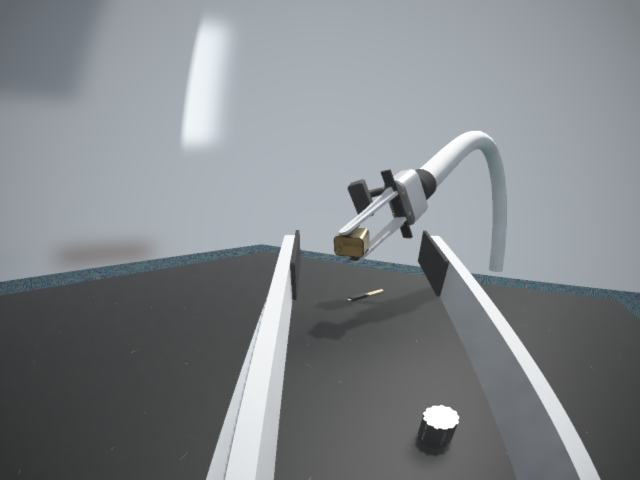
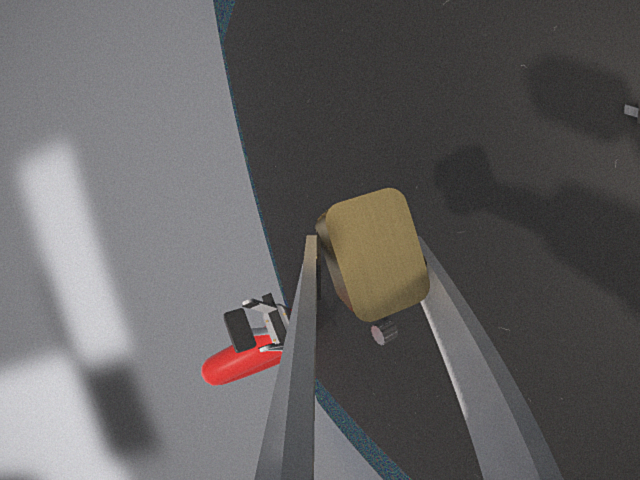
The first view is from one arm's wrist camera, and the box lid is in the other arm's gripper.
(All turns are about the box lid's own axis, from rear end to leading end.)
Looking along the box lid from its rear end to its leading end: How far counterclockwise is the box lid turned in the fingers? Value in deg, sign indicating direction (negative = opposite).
18

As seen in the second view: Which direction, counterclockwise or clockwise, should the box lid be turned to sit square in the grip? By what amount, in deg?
Clockwise, 18 degrees

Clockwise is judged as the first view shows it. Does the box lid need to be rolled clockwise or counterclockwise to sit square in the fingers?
Counterclockwise
